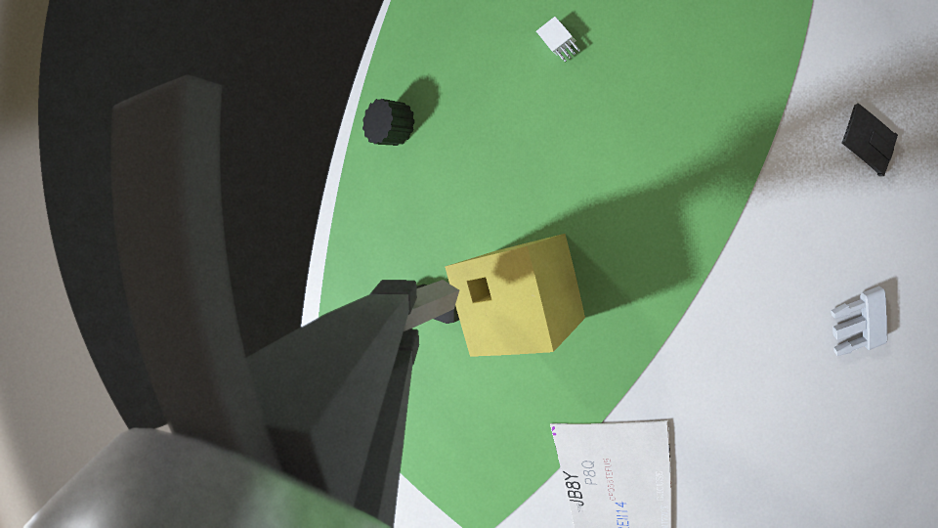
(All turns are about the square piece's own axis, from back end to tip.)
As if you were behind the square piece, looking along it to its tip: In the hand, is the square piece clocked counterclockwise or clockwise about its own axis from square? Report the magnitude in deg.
Clockwise, 19°
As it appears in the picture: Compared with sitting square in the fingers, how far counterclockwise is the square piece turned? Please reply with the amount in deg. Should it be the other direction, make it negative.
-19
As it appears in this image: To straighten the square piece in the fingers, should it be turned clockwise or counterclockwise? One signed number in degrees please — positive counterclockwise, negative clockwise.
19
